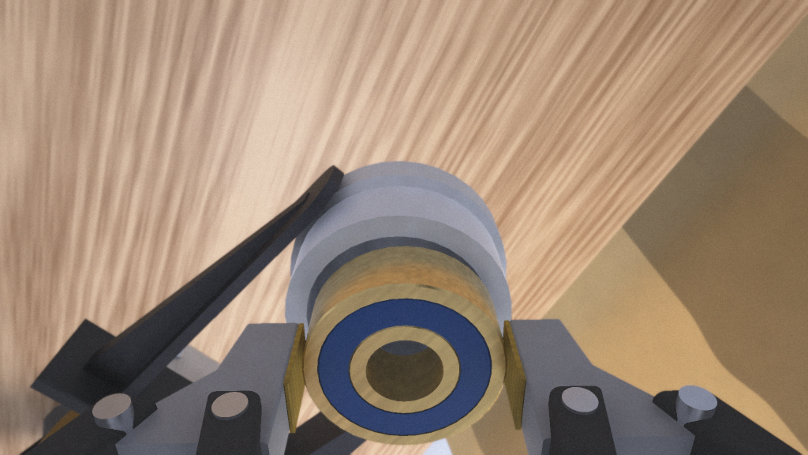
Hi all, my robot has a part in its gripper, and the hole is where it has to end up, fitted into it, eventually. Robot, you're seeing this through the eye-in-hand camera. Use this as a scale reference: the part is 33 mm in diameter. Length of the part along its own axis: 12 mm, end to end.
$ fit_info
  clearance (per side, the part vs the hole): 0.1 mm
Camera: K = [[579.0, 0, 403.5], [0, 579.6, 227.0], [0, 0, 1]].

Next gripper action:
Move the part 0.0010 m left and 0.0007 m to the near side. Then slide it straight in.
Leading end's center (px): [403, 327]
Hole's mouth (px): [398, 318]
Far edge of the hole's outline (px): [399, 388]
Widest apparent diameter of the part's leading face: 184 px
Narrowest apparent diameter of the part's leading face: 150 px
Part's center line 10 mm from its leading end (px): [404, 364]
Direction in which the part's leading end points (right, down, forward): [-0.01, -0.44, 0.90]
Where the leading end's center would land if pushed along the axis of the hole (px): [403, 321]
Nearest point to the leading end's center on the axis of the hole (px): [398, 324]
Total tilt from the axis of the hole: 0°
